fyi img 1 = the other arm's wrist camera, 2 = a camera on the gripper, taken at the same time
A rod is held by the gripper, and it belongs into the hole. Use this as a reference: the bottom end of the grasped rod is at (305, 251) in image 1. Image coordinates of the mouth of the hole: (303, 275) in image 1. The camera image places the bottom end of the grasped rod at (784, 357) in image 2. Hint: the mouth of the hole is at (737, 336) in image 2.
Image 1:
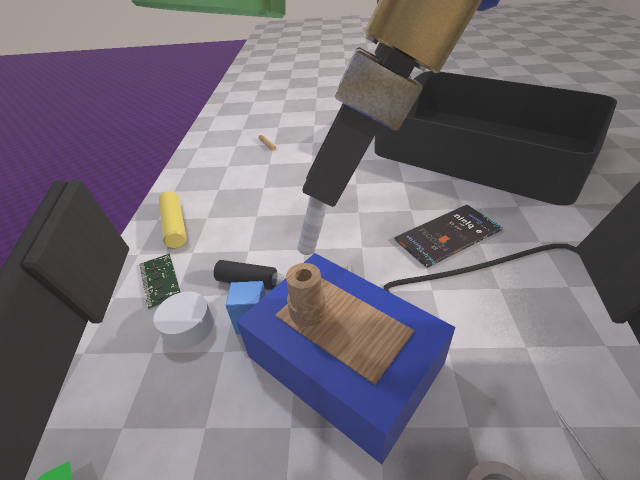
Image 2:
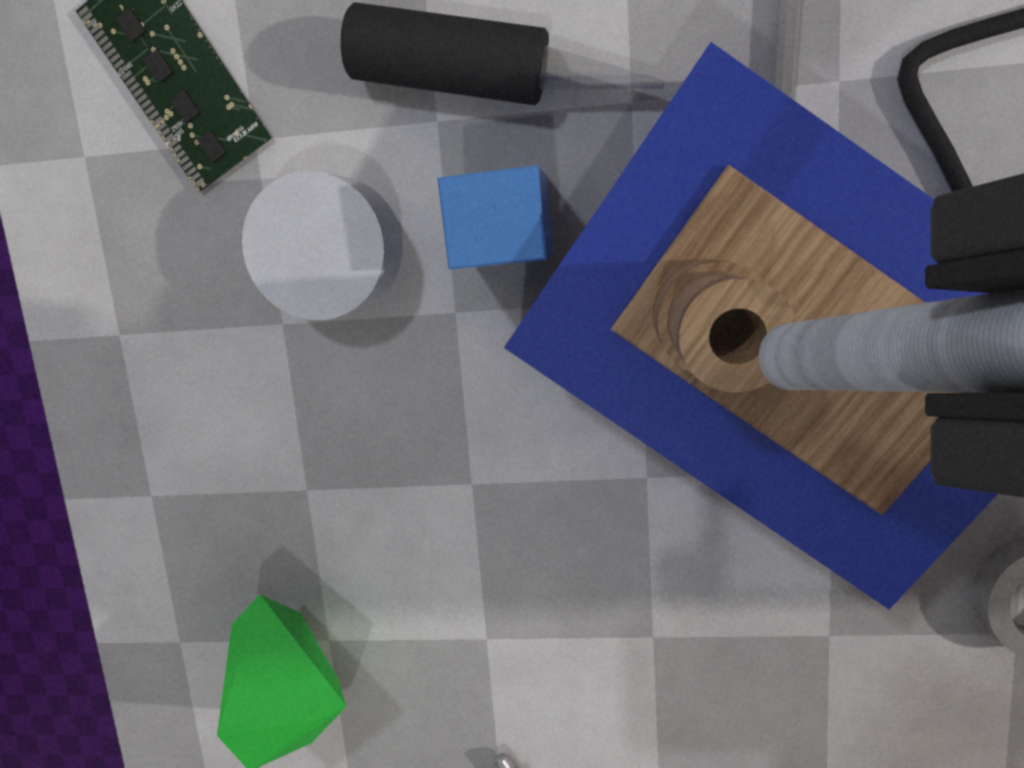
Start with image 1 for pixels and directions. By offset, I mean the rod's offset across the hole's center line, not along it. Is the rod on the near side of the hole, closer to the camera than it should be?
Yes

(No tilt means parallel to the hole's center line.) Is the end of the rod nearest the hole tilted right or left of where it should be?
left

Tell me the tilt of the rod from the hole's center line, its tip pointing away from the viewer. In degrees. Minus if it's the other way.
-9
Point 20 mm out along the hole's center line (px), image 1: (300, 252)
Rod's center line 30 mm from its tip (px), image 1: (317, 207)
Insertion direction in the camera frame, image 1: [0.06, 0.75, 0.66]
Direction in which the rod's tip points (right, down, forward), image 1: [-0.24, 0.84, 0.49]
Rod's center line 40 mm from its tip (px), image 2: (990, 343)
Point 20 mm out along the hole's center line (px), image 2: (762, 355)
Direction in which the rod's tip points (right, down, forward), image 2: [-0.18, 0.00, 0.98]
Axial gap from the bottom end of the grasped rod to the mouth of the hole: 0.0210 m
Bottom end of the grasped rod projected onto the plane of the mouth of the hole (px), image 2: (755, 337)
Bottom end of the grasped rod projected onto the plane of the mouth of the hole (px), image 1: (308, 275)

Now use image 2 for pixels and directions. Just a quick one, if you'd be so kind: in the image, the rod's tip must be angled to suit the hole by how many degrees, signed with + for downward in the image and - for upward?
-12°

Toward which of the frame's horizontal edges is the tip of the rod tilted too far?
Toward the bottom edge
